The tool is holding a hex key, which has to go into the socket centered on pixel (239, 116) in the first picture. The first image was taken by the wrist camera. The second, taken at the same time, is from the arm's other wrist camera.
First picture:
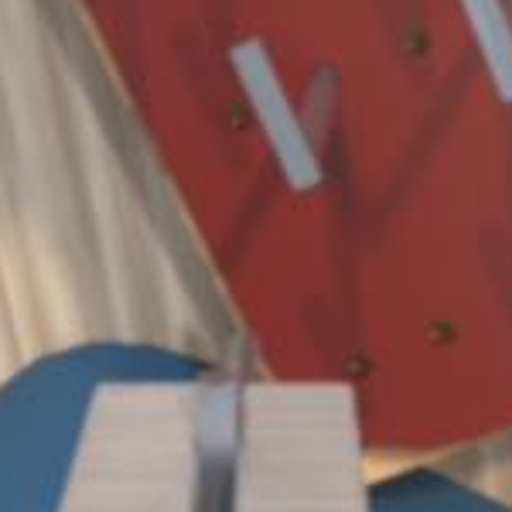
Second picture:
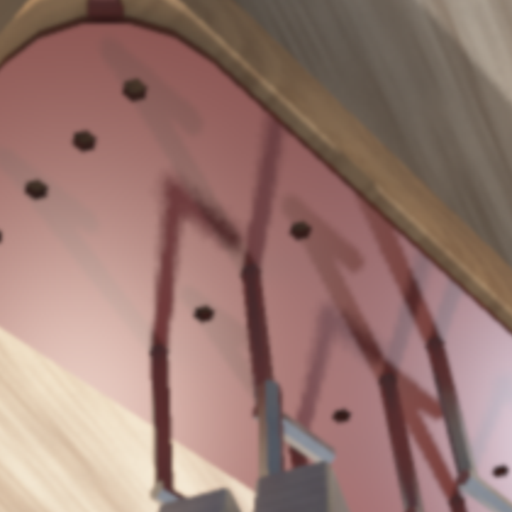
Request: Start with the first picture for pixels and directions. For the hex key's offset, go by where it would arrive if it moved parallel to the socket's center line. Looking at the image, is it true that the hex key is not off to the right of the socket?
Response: No
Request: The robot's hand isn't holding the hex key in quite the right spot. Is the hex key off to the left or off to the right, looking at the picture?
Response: It's off to the right.
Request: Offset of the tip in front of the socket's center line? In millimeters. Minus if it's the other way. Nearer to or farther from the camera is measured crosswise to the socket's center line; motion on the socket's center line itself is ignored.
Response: -7.2
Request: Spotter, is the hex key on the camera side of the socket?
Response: No
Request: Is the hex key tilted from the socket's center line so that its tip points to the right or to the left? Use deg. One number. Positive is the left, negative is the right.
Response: 3.4
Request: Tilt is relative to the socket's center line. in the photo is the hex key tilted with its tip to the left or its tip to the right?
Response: left
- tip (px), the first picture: (244, 345)
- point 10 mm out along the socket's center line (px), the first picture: (228, 141)
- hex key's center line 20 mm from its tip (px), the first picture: (233, 437)
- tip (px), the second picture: (269, 388)
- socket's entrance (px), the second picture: (300, 230)
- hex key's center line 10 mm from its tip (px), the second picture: (271, 443)
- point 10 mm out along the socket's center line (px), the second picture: (306, 270)
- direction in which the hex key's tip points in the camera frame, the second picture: [-0.06, -0.77, 0.64]
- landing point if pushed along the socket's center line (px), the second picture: (246, 191)
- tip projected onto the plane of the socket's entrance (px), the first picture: (286, 198)
